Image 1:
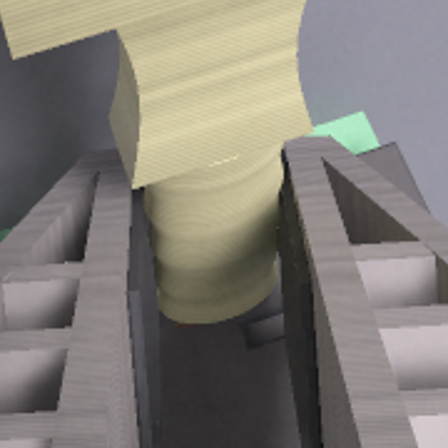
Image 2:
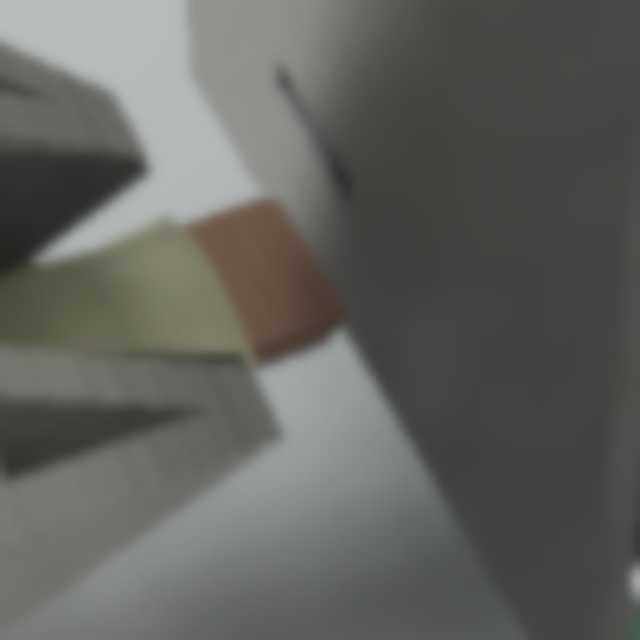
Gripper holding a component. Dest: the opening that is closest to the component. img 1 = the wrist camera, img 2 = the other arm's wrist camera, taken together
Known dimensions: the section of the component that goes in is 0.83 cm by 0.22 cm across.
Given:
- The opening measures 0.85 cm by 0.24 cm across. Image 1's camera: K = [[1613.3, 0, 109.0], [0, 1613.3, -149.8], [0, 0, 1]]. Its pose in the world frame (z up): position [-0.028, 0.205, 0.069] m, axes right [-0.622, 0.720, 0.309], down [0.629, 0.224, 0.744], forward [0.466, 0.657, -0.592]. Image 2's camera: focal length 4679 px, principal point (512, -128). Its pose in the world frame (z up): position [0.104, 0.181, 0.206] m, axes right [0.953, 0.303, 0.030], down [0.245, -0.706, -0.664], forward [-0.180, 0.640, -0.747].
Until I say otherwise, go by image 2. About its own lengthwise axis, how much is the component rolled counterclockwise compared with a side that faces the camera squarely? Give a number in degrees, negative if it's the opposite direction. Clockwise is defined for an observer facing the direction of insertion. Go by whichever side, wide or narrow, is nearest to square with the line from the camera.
33
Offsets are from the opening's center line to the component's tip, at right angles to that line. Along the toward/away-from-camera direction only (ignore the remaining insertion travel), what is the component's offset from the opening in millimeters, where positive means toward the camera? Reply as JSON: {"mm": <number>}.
{"mm": 1.6}
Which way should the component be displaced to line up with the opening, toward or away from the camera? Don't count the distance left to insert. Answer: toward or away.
away
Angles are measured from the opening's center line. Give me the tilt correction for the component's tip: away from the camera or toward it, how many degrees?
Toward the camera, 4°
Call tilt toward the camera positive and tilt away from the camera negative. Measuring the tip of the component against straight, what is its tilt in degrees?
-4°
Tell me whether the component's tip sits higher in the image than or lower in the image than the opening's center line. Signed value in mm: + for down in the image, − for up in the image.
6.0
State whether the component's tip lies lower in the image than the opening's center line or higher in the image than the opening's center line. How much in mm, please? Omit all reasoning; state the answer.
Lower, 6.0 mm
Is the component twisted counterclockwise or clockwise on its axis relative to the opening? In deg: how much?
Clockwise, 1°
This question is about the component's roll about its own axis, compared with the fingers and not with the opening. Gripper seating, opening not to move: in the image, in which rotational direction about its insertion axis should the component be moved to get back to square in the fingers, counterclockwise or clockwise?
Clockwise
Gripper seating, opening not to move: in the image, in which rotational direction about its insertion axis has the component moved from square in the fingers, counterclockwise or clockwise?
Counterclockwise
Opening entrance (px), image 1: (288, 318)
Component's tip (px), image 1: (218, 306)
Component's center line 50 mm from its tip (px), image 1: (207, 54)
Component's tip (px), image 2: (310, 263)
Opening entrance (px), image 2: (312, 134)
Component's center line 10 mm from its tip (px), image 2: (129, 330)
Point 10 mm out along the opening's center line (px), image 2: (131, 203)
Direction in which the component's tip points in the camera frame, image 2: [0.87, -0.30, 0.39]
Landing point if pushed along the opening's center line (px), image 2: (363, 243)
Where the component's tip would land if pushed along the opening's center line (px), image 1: (218, 318)
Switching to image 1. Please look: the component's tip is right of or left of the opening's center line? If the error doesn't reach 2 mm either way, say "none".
Left
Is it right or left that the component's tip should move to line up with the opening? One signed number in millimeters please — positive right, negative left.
6.2
